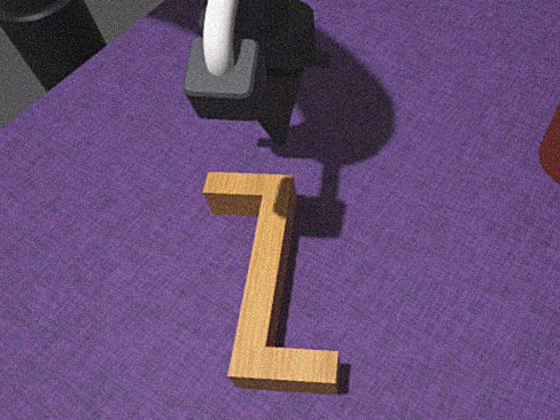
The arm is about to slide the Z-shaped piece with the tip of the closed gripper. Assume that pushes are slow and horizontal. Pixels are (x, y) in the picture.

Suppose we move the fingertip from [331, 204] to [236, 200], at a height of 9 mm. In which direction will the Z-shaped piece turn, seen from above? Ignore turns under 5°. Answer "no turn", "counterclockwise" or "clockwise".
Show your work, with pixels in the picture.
In the picture, it goes mostly left.
The center of mass is at [267, 274].
The push's line passes above the center of mass.
Pushing left, above the center of mass, turns it counterclockwise.
Answer: counterclockwise
